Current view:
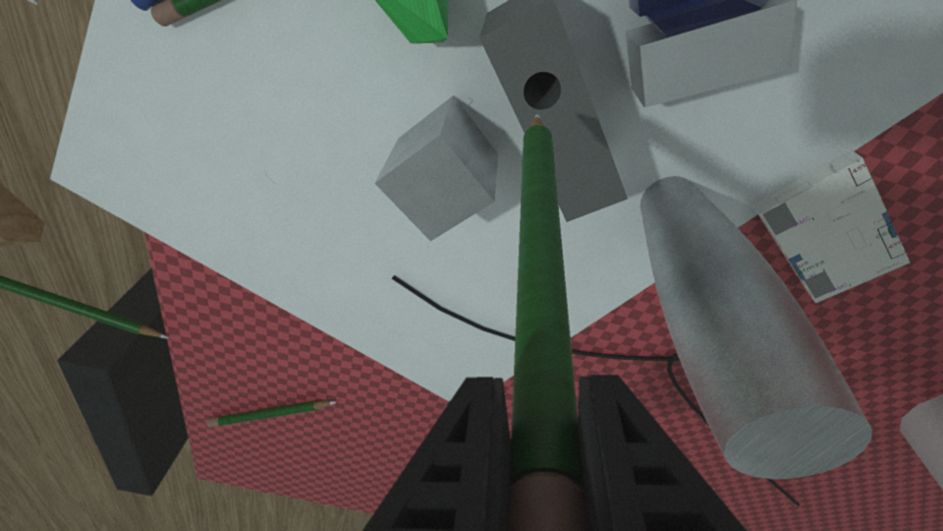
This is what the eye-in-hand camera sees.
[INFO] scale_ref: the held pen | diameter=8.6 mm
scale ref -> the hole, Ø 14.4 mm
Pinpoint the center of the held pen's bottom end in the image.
(537, 115)

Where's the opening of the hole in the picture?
(542, 91)

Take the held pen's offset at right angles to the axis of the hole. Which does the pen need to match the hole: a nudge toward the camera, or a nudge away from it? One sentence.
It needs a nudge away from the camera.

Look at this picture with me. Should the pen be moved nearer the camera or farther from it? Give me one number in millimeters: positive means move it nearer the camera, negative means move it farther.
-2 mm

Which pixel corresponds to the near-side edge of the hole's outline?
(540, 71)

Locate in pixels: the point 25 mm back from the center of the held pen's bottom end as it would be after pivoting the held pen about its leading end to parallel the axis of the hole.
(540, 146)

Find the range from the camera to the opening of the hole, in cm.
18.9 cm

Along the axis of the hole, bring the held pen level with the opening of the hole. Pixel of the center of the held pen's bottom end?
(534, 88)

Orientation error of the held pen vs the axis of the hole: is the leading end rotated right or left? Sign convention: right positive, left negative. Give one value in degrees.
1

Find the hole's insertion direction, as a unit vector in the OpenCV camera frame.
[0.07, -0.61, 0.79]

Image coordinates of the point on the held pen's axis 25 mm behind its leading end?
(537, 145)

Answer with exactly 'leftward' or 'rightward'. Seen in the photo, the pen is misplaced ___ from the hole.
leftward

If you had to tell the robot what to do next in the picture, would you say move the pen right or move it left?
I'd say move it right.

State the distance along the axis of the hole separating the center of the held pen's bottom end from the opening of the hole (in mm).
29

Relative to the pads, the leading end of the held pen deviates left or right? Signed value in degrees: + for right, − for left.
1

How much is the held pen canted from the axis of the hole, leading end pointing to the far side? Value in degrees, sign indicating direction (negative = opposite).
1

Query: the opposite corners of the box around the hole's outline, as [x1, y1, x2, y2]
[523, 71, 561, 109]

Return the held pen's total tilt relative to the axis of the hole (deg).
2
